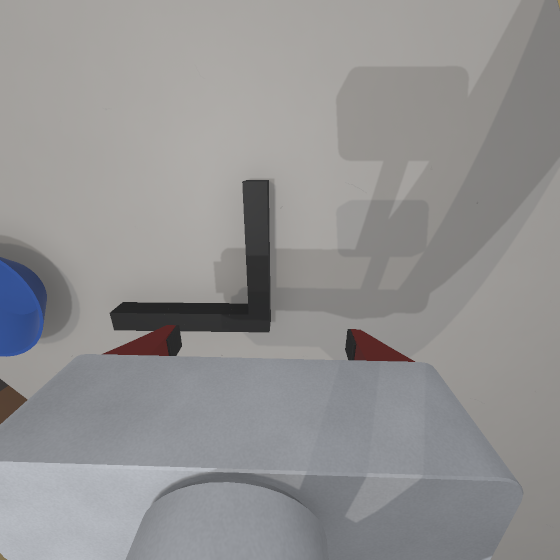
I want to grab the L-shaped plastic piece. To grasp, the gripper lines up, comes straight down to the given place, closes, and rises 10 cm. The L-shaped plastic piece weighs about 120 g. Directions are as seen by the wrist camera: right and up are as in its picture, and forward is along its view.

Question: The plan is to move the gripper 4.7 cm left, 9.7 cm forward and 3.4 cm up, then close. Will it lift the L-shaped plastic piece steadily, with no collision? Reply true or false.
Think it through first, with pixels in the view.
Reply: Open fingertips: (168, 281) and (274, 283)
Their height above the table: 1.2 cm
Way in: clear.
The fingers overlap it by 1.1 cm from their tips.
Width at the pads: 2.0 cm
Once gripped, the pads press on it head-on.
Weight: about 120 g
Center of mass: (220, 289), 3.9 cm horizontally from the middle of where it's gripped
The pads can hold that.
Answer: true
